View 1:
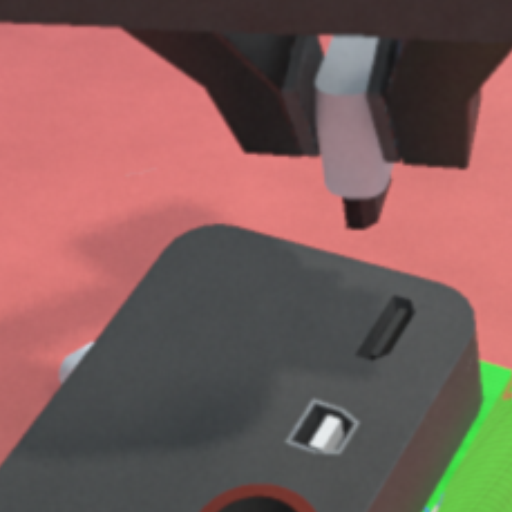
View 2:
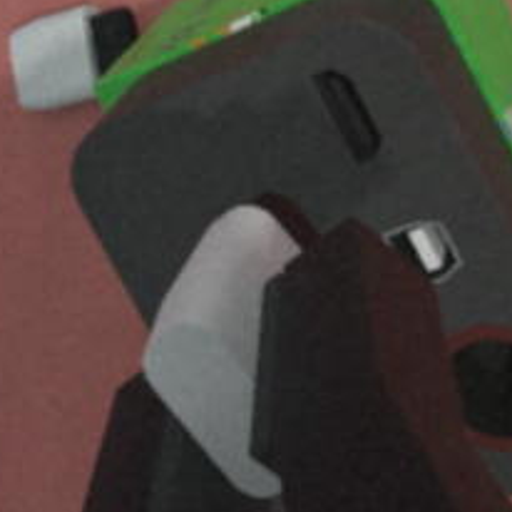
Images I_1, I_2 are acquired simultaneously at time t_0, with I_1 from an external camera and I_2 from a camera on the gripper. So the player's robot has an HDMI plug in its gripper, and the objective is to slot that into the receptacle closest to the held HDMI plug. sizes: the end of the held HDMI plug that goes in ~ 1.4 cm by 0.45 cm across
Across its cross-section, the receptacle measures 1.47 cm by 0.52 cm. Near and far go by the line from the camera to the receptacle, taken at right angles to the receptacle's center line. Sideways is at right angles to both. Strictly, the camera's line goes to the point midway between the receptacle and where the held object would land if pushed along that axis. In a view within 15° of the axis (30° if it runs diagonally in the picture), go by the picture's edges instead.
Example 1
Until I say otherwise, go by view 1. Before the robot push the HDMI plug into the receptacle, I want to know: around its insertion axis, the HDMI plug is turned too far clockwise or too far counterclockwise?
Too far counterclockwise

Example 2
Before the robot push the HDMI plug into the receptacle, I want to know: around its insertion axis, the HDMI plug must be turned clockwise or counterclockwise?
Clockwise

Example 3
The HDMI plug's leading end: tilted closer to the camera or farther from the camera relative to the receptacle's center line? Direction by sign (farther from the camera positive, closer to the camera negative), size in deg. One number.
-1

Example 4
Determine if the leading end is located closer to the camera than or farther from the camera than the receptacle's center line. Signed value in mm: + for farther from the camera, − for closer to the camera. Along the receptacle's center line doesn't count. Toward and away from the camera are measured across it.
-0.6

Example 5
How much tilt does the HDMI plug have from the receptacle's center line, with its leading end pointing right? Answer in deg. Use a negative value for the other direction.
-2

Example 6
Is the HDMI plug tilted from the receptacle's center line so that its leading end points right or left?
left
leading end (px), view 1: (370, 201)
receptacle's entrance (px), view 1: (388, 328)
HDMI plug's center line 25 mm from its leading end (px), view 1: (356, 75)
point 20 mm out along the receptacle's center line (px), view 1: (375, 246)
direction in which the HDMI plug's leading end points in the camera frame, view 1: [0.24, 0.72, 0.65]
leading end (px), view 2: (303, 238)
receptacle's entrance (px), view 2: (349, 114)
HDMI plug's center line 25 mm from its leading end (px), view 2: (236, 385)
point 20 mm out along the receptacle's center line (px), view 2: (318, 188)
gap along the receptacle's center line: 30.8 mm
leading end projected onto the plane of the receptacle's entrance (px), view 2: (355, 113)
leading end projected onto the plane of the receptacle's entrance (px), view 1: (391, 330)

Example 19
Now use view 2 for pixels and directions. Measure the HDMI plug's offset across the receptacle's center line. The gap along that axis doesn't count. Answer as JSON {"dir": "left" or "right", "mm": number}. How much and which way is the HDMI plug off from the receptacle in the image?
{"dir": "right", "mm": 0.7}

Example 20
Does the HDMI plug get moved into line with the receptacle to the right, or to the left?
left
